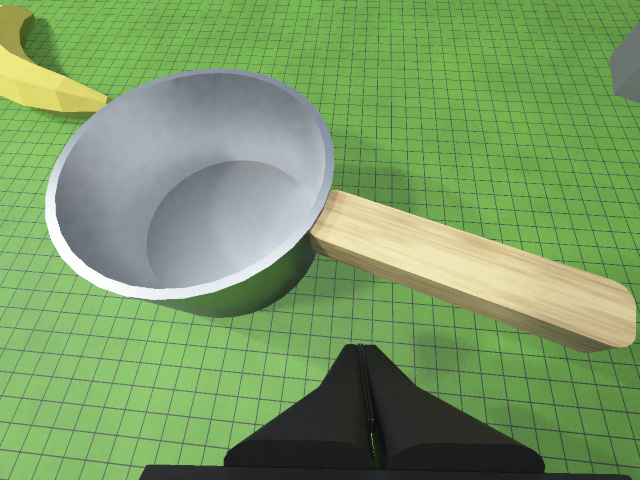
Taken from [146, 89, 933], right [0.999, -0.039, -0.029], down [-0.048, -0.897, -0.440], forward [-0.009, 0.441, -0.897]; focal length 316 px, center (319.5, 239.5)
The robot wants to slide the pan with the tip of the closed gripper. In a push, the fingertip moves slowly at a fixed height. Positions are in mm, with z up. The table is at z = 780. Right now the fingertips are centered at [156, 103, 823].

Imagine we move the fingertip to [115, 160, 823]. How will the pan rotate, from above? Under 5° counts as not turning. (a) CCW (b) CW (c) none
c

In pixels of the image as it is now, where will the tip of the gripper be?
[246, 209]
